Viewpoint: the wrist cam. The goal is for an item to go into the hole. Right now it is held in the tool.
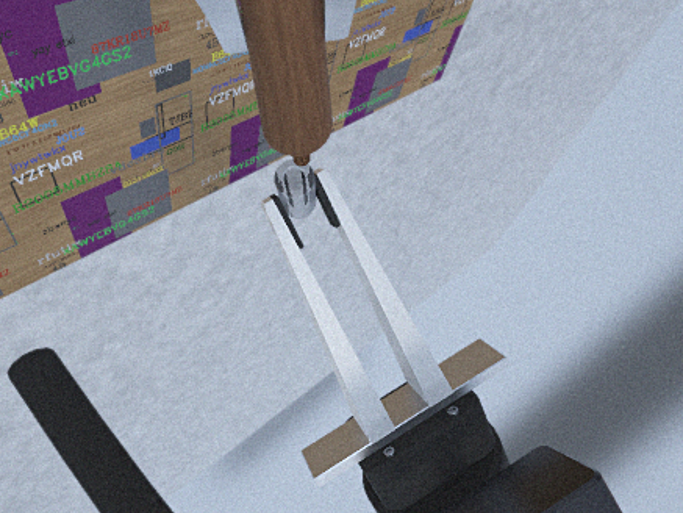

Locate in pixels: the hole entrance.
(294, 177)
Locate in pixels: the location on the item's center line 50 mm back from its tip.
(289, 63)
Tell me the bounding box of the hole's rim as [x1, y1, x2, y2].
[283, 167, 305, 188]
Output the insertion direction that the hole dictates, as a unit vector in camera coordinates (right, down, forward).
[0.02, 0.14, 0.99]
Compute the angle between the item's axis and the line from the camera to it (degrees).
27 degrees
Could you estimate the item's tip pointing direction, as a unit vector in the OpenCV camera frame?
[0.04, 0.21, 0.98]
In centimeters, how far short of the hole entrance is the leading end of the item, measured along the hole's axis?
0.07 cm
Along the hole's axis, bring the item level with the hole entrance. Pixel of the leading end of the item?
(301, 159)
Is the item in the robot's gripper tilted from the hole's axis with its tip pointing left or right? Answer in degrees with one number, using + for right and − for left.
0
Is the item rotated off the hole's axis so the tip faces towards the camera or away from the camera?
towards
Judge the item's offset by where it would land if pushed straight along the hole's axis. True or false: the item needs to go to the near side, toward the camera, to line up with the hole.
True
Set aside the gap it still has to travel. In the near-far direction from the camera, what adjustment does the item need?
Move it nearer the camera.
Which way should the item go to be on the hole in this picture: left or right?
left
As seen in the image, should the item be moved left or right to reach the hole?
Left
